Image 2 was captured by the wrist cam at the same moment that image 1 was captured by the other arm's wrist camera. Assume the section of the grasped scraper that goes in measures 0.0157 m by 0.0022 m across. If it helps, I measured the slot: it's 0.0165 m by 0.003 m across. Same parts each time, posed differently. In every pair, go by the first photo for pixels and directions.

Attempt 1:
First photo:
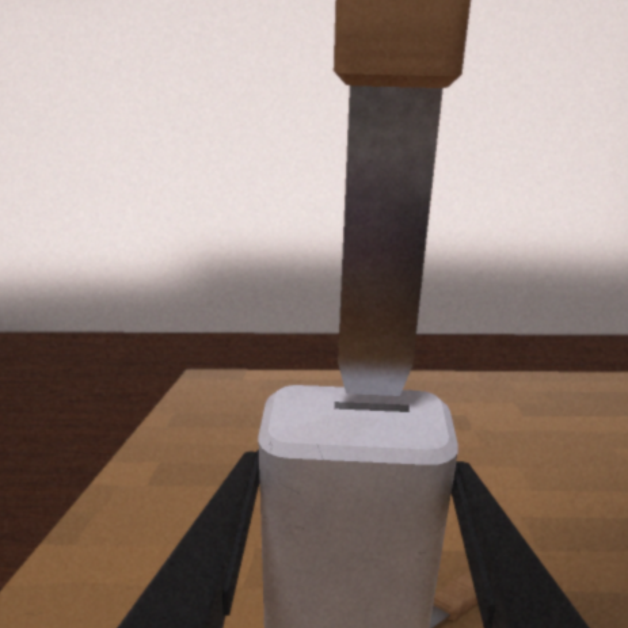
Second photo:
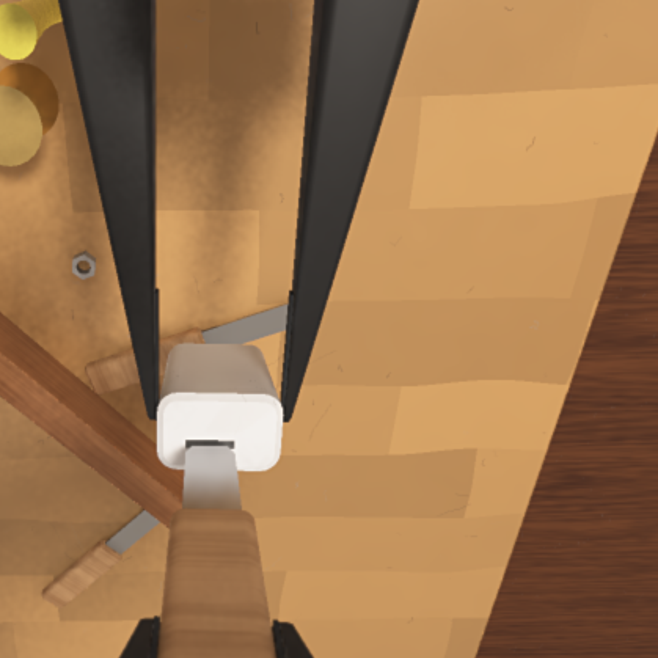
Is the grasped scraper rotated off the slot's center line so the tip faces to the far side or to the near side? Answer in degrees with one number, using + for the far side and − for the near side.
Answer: 0
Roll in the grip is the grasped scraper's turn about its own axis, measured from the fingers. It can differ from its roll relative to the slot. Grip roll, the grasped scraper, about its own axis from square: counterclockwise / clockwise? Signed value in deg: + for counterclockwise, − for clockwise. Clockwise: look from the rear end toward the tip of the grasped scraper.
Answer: 0
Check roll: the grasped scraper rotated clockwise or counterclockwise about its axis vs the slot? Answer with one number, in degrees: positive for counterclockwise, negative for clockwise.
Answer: 0
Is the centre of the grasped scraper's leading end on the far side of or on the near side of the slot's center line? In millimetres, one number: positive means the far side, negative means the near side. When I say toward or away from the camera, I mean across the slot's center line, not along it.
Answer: 0
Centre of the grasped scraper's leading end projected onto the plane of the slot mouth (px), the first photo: (371, 406)

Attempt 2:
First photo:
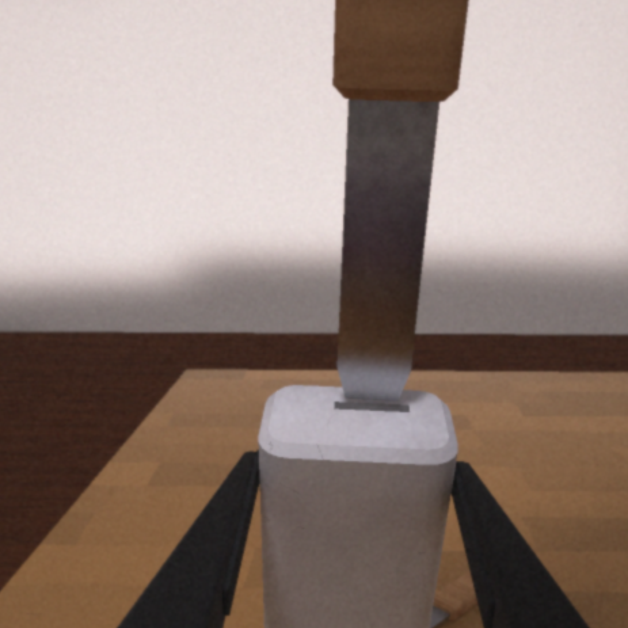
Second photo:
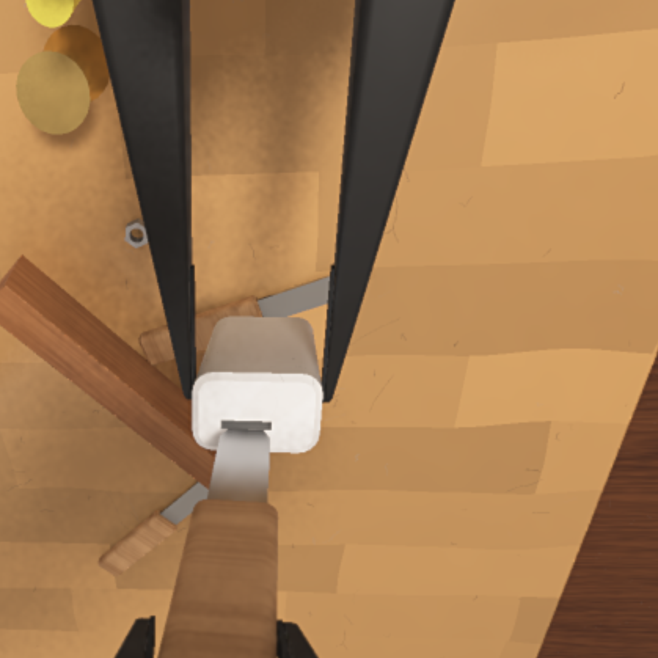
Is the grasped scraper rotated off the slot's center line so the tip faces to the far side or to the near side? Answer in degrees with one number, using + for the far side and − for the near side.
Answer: 0
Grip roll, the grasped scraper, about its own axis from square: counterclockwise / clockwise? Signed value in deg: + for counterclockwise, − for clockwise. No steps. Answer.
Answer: 0
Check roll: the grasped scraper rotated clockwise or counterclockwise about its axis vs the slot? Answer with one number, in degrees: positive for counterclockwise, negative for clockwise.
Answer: -1
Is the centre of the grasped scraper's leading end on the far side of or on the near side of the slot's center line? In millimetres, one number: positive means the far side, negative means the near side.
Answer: 2
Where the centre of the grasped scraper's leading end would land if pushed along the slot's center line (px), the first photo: (371, 402)

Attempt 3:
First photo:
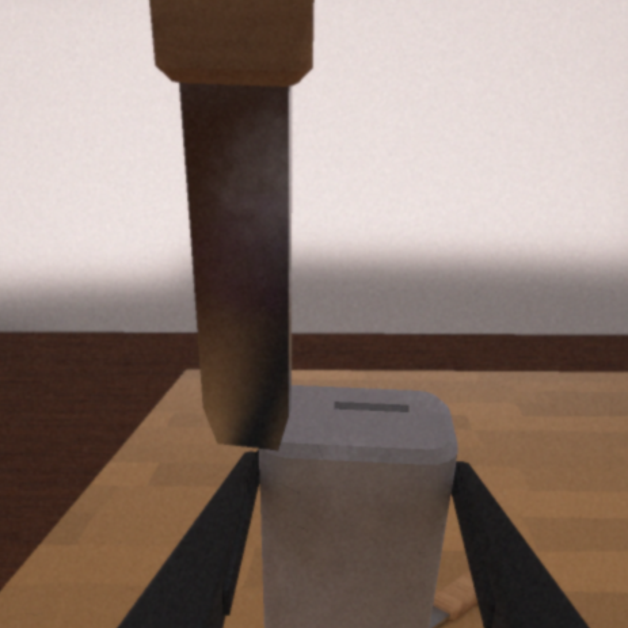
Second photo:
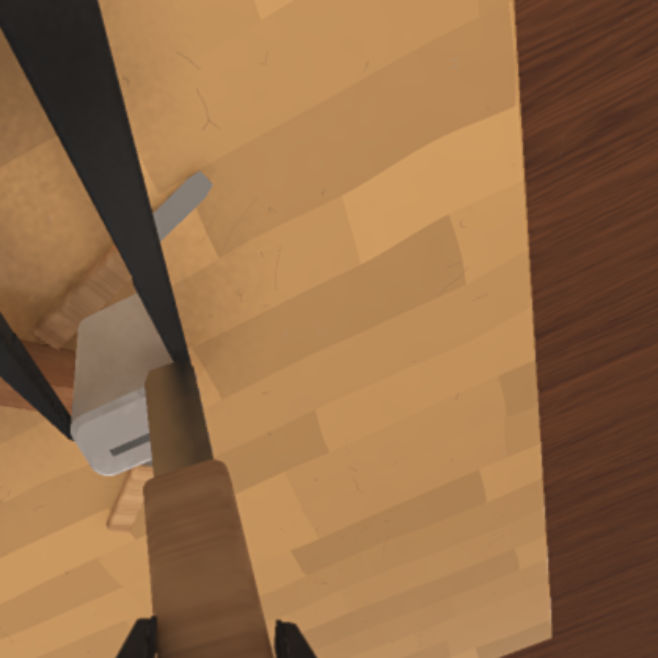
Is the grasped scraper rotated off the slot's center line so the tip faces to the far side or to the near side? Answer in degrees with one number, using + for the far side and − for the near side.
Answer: -1
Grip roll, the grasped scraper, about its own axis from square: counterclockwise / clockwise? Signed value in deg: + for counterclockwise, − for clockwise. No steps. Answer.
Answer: 18
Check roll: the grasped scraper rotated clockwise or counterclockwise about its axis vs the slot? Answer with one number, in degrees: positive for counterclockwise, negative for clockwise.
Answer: -7
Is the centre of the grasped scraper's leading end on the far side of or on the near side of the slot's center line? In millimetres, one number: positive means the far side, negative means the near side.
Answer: -23
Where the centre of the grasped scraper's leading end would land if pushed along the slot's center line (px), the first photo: (249, 470)
